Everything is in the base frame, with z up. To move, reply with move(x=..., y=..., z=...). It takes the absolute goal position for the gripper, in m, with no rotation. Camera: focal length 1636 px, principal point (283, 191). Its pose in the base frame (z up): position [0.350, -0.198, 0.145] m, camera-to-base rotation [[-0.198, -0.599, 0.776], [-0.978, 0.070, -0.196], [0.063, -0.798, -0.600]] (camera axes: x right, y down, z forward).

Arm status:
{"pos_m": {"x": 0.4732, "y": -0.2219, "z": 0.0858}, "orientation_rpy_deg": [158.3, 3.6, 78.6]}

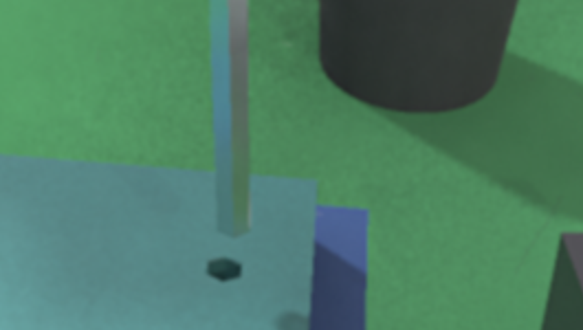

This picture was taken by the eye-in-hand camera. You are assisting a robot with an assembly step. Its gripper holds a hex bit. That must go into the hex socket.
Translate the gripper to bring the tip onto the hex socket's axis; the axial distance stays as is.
move(x=0.4749, y=-0.2215, z=0.0858)
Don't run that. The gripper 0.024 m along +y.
move(x=0.4732, y=-0.1979, z=0.0858)
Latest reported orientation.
[158.3, 3.6, 78.6]
